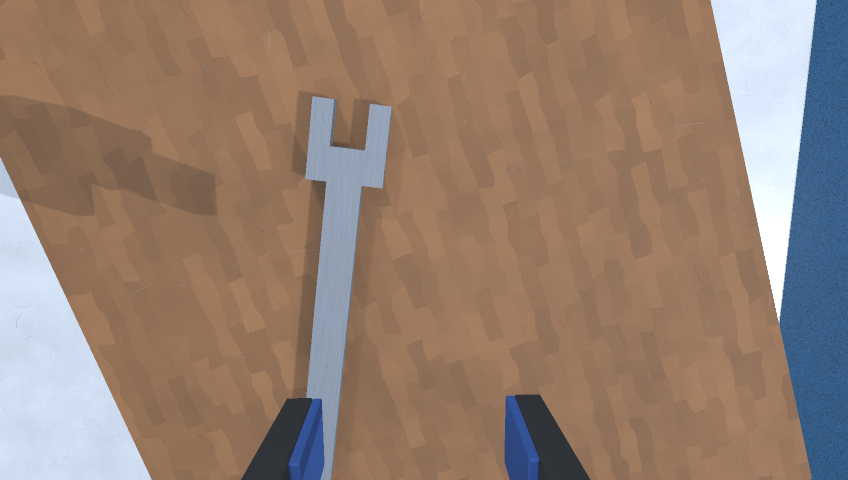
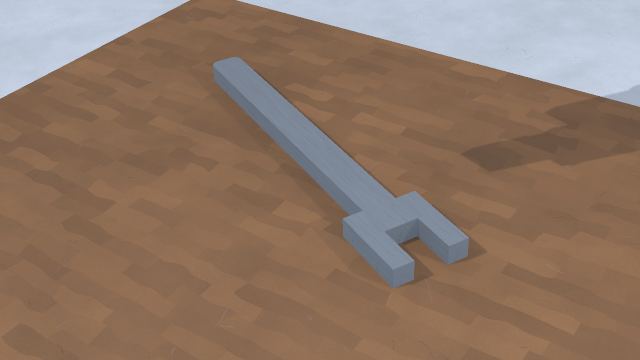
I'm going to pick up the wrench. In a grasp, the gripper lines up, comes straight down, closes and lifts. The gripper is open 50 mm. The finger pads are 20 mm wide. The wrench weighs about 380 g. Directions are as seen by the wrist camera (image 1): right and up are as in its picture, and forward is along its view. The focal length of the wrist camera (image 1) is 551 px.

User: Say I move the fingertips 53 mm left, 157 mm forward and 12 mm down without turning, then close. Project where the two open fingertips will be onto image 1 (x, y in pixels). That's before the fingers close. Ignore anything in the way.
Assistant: [279, 356] and [368, 354]

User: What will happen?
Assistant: It's held firmly, and lifts cleanly.

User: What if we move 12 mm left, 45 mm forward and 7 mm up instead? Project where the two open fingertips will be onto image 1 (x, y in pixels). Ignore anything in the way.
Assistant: [313, 366] and [453, 364]

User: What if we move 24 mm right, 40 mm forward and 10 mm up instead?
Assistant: [414, 361] and [557, 359]

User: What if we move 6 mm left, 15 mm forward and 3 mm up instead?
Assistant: [312, 402] and [476, 400]

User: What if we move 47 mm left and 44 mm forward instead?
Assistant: [215, 388] and [356, 385]
